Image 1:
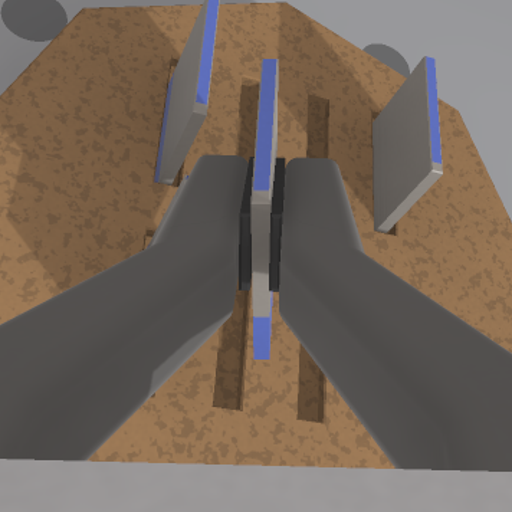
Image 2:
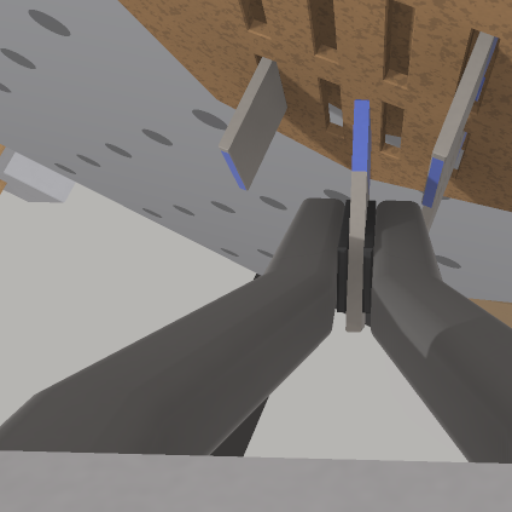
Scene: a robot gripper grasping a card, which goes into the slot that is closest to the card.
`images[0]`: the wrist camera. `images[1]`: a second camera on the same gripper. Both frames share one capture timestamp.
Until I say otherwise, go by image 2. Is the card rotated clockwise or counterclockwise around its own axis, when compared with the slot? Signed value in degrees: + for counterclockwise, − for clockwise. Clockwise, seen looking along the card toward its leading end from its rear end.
-1

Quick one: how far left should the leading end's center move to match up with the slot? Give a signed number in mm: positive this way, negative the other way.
0

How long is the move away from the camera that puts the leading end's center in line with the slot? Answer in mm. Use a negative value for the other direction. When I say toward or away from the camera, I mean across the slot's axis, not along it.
0

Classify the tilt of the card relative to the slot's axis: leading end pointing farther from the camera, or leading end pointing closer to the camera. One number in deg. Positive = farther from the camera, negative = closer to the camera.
-7

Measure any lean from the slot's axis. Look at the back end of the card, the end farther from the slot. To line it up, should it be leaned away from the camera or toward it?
Toward it

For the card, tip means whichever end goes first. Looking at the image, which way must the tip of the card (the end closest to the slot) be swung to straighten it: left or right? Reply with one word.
right

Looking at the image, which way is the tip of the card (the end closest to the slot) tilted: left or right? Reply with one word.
left
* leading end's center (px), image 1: [265, 285]
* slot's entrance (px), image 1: [233, 323]
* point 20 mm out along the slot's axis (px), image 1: [278, 268]
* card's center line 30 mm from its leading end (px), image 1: [265, 136]
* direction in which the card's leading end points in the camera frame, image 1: [-0.04, 0.69, 0.72]
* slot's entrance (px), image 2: [397, 48]
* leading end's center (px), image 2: [363, 120]
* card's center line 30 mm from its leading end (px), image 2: [356, 316]
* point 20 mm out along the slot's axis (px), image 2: [350, 157]
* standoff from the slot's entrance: 13 mm
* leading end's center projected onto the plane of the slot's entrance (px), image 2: [394, 48]
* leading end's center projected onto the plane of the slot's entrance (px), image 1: [237, 321]

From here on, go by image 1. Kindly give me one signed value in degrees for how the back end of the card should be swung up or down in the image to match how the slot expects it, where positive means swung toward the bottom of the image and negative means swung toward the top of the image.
+10°

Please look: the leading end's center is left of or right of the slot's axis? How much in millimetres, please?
0 mm
